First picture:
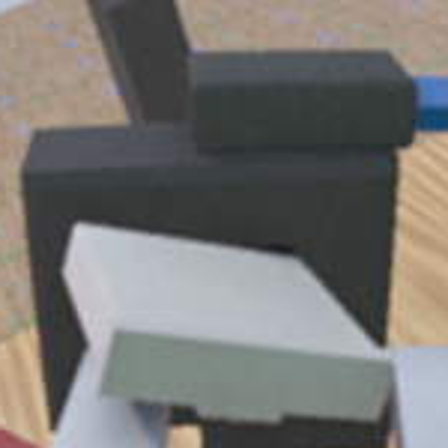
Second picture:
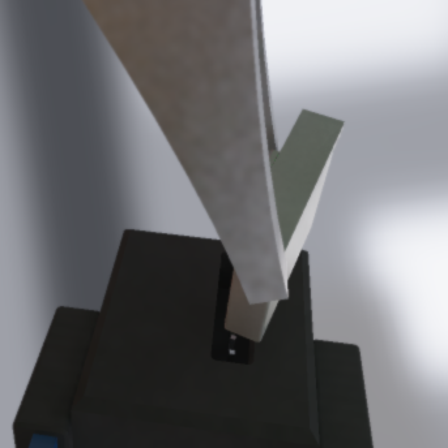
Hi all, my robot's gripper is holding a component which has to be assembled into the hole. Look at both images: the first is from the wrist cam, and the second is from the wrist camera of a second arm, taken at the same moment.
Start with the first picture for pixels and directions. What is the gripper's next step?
Swing the component's back end 13° left, pivoting on its leading end. Twist it 18° counterclockwise, as seen from its back end. Move the component 4.4 mm to the far side. Then slide it straight in.
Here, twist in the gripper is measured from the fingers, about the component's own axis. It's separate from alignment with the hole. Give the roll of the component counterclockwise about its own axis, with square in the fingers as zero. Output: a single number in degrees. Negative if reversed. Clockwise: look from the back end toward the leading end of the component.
-18
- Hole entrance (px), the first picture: (185,275)
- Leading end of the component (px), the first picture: (185,266)
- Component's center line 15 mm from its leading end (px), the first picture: (231,338)
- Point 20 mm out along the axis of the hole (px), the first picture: (194,376)
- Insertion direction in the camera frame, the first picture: [-0.10, -0.45, 0.89]
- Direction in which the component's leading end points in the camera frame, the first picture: [-0.32, -0.43, 0.85]
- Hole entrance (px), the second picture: (236,302)
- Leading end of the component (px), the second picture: (270,274)
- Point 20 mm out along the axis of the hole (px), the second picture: (251,200)
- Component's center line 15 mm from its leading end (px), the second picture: (285,209)
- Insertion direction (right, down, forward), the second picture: [-0.03, 0.79, 0.61]
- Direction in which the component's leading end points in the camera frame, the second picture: [0.00, 0.64, 0.77]
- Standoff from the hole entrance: 6.6 mm
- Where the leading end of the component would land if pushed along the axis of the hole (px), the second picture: (264,305)
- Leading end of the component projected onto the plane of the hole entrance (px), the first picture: (182,238)
